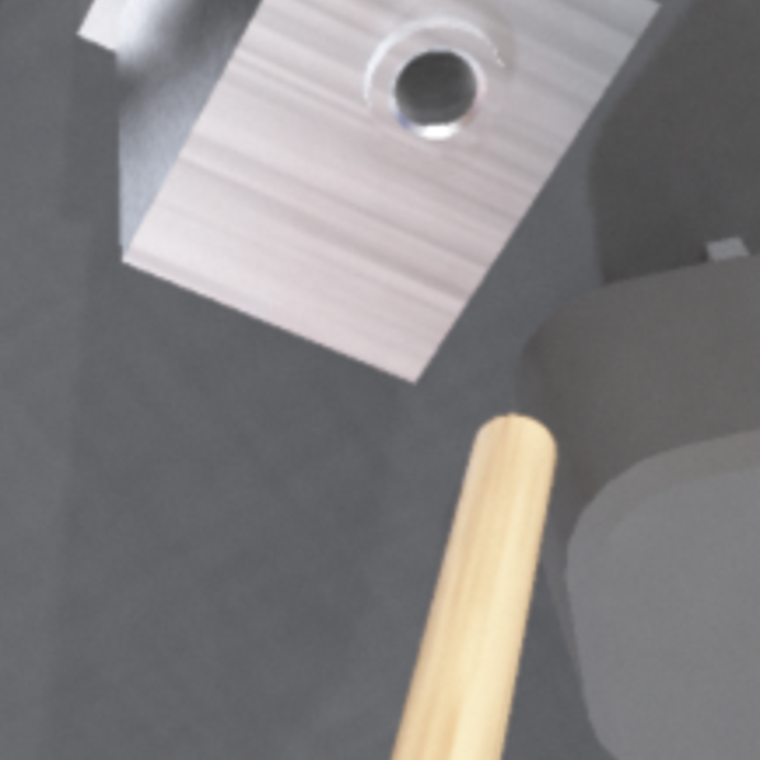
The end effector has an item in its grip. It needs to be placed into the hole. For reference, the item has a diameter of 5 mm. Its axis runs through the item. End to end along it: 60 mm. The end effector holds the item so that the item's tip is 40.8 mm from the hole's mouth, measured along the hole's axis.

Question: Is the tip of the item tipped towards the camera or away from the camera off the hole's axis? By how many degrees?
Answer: 11° away
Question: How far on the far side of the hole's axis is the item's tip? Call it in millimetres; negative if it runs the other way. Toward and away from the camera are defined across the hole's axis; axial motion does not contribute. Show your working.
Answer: Tip at (514, 452), hole at (437, 92)
Gap along the axis ≈ 40.8 mm
Pushed straight in, it lands at (422, 152)
Its miss has a component of 52.5 px away from the camera
Scale that way ≈ 11.86 px/mm
Offset = 52.5 / 11.86 = 4.4 mm
Answer: 4.4
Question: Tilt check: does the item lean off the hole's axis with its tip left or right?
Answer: Right
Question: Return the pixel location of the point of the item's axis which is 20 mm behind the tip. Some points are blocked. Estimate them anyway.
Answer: (473, 635)
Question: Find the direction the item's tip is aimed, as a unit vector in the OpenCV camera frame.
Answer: [0.20, -0.47, 0.86]
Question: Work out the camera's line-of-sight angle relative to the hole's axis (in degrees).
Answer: 26
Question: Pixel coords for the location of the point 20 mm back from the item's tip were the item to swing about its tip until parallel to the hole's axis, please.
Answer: (581, 671)
